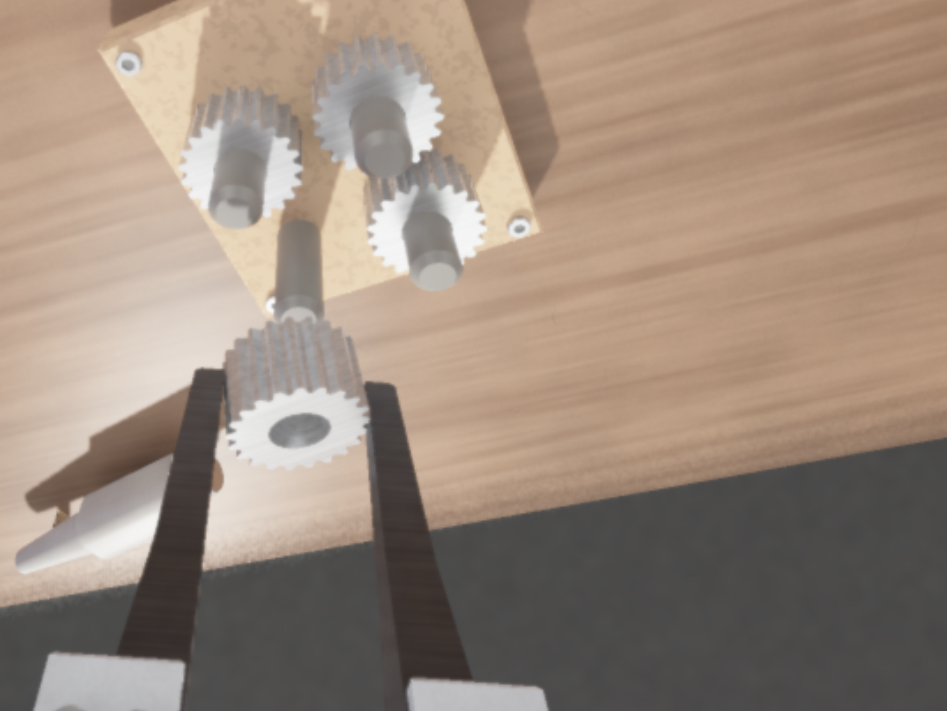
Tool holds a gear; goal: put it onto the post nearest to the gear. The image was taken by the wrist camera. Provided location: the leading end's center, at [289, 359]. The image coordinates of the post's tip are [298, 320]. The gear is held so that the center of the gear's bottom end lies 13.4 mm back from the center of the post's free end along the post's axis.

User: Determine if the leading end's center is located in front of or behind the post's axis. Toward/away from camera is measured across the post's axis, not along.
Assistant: In front
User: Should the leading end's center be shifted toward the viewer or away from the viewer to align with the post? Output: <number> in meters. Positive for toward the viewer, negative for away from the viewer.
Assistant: -0.0026
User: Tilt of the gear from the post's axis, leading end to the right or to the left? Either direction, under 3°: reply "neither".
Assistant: Left
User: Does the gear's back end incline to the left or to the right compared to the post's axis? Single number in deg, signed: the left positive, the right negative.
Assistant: -8
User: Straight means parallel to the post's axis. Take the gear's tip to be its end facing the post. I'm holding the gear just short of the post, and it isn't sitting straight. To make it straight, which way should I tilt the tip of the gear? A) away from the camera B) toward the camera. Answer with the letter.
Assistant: A
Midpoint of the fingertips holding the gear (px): [294, 381]
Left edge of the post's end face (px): [281, 319]
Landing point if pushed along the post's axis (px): [290, 311]
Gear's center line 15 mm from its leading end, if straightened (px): [287, 424]
